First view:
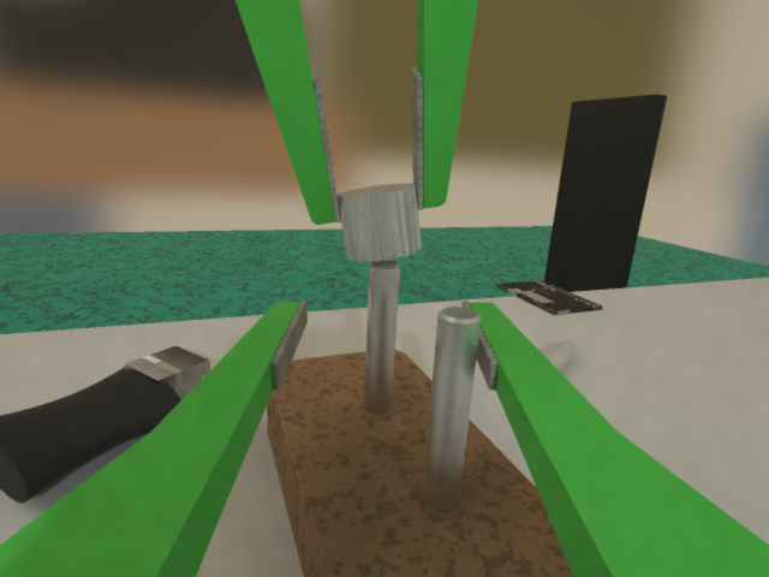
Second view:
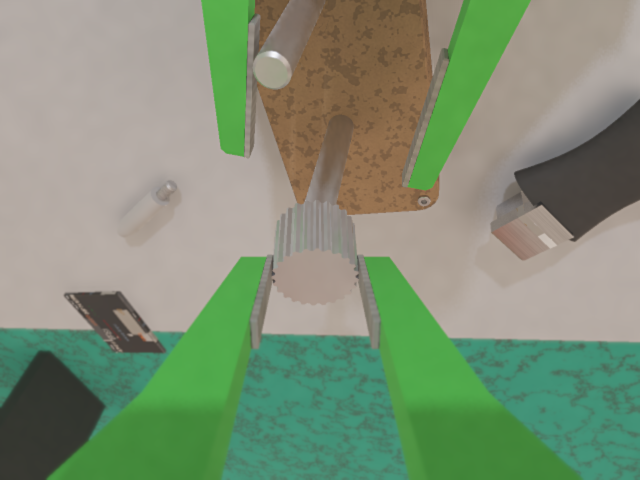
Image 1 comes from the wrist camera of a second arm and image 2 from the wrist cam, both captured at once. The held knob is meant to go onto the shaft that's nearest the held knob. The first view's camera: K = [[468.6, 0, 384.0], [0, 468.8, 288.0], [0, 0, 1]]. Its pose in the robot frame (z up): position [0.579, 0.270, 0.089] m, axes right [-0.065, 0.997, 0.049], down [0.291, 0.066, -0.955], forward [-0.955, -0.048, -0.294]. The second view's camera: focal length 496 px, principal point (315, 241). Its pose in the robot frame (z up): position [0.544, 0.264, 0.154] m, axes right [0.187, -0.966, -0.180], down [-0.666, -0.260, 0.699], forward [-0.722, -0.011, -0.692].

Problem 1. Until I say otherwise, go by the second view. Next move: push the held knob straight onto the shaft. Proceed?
No. Swing the held knob's back end 10° to the left and 2° away from the viewer, pivoting on its leading end. Move the held knob 2.3 mm toward the viewer. Then push it straight on.
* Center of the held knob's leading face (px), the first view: (384, 250)
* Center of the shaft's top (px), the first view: (384, 262)
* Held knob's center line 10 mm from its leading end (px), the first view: (379, 215)
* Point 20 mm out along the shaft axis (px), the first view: (388, 189)
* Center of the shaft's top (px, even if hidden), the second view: (316, 216)
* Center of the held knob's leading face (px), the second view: (315, 230)
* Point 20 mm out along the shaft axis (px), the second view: (302, 272)
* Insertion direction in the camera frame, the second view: [0.18, -0.70, 0.69]
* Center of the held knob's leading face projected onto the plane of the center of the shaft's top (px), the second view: (317, 223)
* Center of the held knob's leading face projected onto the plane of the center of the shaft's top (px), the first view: (383, 260)
